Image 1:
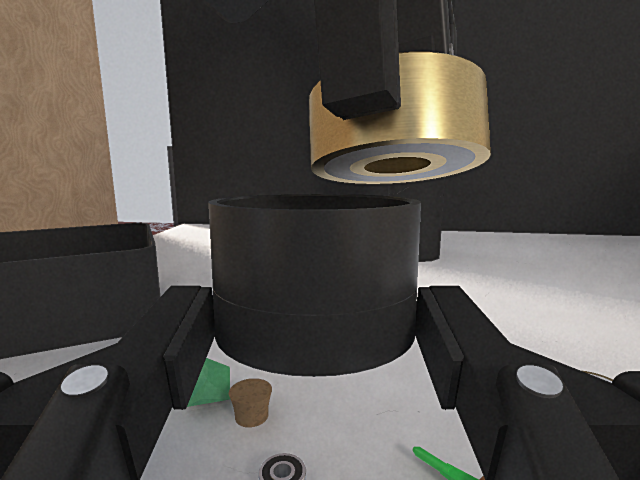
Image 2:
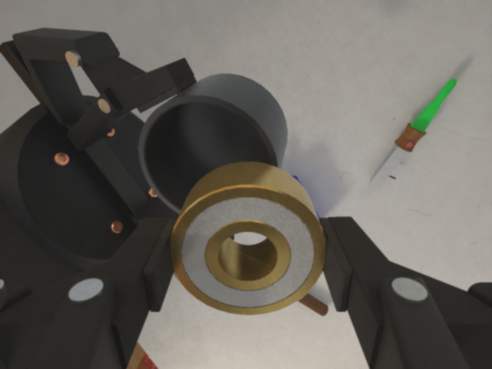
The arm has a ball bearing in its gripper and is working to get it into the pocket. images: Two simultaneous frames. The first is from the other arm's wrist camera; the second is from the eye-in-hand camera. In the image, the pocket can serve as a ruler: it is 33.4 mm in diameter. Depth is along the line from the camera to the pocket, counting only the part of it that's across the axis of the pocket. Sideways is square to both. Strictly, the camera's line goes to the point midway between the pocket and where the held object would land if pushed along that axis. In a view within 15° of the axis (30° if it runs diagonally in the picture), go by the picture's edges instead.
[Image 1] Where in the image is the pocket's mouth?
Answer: x=315, y=200

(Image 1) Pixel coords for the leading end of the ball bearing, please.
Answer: x=397, y=165

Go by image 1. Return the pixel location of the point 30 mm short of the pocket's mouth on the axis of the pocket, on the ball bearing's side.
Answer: x=314, y=18

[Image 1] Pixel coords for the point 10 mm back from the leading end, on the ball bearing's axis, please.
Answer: x=394, y=114

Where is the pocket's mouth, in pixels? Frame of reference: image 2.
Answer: x=205, y=168

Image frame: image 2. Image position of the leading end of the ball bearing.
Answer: x=248, y=223

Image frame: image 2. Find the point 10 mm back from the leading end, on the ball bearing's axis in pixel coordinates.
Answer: x=247, y=247

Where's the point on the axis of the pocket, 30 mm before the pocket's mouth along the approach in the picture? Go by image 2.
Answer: x=149, y=249

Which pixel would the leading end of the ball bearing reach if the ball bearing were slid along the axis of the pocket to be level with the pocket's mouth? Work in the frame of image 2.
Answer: x=252, y=209

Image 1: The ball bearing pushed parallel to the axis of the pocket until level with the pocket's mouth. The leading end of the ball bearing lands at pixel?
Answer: x=395, y=197

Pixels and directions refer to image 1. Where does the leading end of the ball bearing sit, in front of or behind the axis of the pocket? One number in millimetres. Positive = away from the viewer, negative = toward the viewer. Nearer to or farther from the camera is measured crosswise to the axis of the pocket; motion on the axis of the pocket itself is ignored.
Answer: +7.2

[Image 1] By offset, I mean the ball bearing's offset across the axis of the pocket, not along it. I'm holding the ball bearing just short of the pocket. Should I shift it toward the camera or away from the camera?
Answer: I should shift it toward the camera.

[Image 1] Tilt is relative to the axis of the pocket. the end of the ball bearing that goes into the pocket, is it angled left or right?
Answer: right

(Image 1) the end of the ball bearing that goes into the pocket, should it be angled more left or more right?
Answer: left

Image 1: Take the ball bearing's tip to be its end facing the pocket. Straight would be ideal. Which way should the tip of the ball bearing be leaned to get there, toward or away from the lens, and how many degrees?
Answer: Away from the lens, 14°
